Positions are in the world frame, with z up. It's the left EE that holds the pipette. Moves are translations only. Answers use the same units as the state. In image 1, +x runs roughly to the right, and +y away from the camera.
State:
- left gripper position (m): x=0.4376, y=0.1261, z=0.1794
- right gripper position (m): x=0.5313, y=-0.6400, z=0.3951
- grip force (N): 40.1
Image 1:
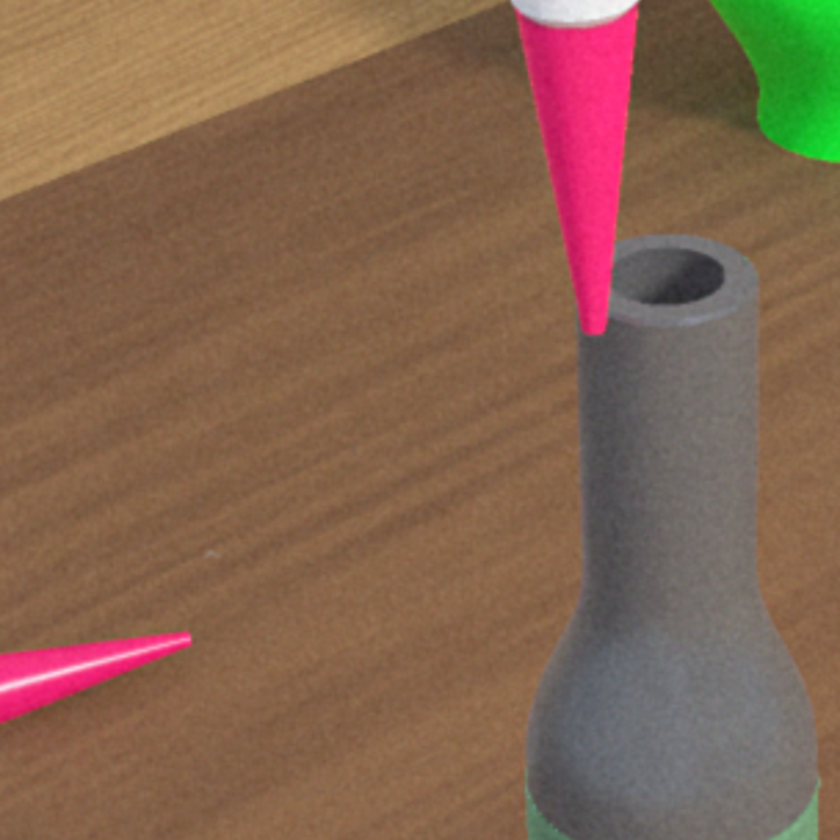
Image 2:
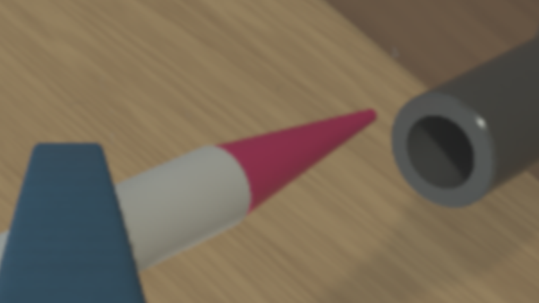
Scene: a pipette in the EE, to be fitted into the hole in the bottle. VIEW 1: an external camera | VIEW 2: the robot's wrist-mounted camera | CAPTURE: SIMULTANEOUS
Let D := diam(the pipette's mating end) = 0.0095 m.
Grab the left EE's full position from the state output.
x=0.4376, y=0.1261, z=0.1794

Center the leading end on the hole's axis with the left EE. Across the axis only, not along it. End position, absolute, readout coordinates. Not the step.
x=0.4430, y=0.1355, z=0.1794
